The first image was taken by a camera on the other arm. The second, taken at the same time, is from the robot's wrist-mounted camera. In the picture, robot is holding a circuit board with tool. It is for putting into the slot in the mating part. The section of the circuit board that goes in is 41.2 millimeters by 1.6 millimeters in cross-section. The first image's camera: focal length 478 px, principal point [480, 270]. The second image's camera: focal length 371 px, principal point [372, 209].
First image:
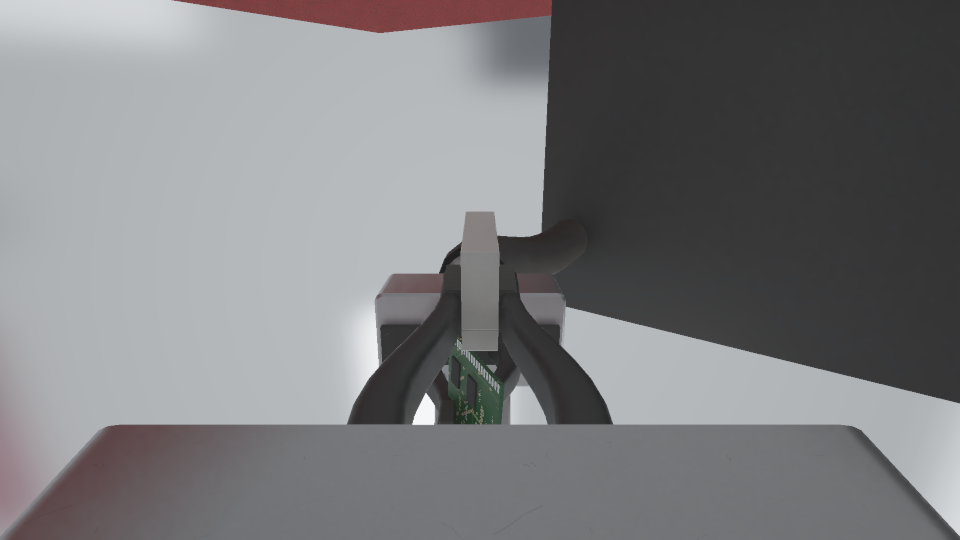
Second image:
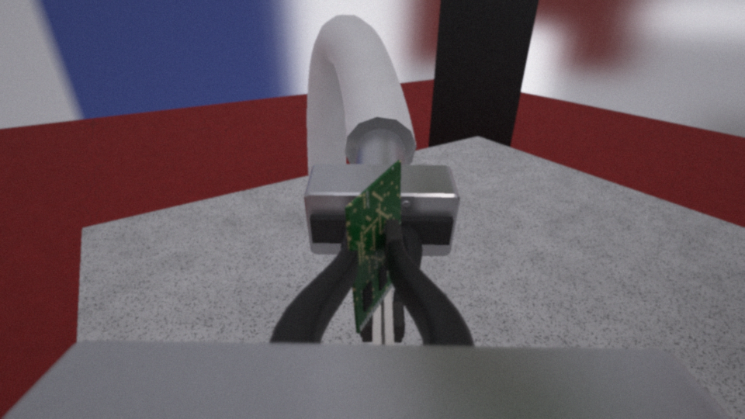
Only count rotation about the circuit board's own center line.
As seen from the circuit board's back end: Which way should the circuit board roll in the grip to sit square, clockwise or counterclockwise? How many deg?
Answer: 29° counterclockwise
